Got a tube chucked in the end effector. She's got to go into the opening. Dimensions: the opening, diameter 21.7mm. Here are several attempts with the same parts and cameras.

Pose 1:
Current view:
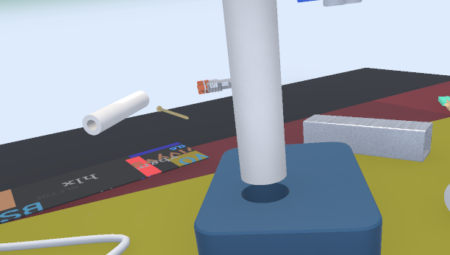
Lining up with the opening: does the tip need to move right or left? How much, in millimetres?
0.0 mm

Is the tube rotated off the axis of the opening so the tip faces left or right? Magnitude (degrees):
0°
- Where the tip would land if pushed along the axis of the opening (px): (265,192)
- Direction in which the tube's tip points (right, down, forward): [0.11, 0.92, 0.39]

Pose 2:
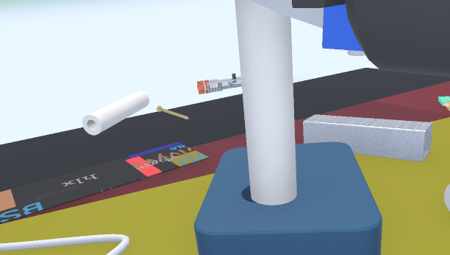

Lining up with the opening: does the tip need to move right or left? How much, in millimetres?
3.7 mm left

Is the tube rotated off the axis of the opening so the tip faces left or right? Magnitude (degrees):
1° left
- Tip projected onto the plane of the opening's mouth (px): (273,195)
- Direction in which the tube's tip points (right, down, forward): [0.09, 0.92, 0.38]

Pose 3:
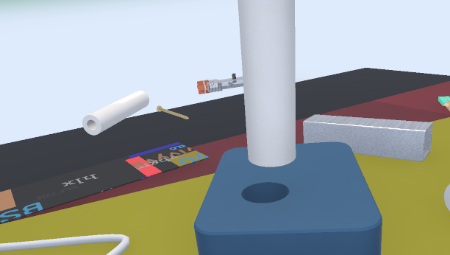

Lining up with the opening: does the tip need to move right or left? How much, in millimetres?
4.1 mm left

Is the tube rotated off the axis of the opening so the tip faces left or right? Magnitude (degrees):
2° left
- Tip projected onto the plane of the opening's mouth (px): (274,194)
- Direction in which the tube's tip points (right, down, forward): [0.08, 0.89, 0.46]

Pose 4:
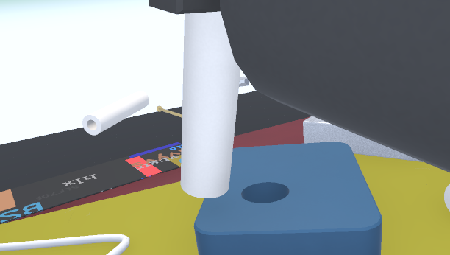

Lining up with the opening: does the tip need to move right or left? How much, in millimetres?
25.5 mm right

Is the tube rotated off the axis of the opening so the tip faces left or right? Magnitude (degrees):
11° left
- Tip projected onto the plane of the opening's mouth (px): (208,209)
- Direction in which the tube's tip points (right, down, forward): [-0.09, 0.85, 0.52]

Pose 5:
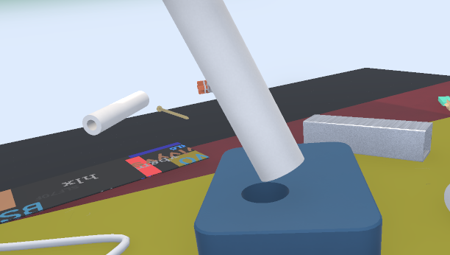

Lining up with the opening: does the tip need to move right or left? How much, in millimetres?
8.1 mm left

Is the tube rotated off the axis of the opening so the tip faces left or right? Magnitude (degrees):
23° right
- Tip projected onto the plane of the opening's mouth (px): (284,198)
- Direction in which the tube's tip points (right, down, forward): [0.48, 0.85, 0.21]

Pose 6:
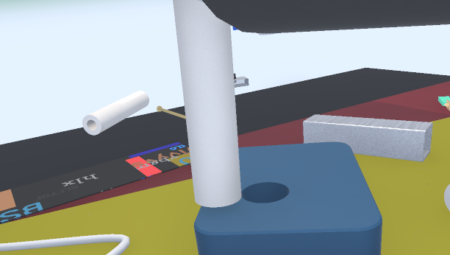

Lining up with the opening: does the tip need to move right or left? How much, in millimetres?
20.8 mm right

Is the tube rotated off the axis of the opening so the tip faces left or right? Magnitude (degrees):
2° left
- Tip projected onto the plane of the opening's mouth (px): (219,204)
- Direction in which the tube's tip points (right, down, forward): [0.07, 0.93, 0.35]
